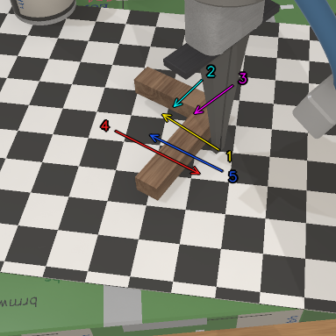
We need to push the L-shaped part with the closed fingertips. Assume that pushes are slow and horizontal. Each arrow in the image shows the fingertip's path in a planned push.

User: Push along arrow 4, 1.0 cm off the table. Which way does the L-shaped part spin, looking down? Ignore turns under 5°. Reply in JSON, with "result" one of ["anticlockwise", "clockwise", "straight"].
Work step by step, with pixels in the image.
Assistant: The push goes from (115, 131) to (198, 173).
In the image, it goes mostly right.
The center of mass is at (179, 124).
The push's line passes below the center of mass.
Pushing right, below the center of mass, turns it counterclockwise.
Answer: {"result": "anticlockwise"}
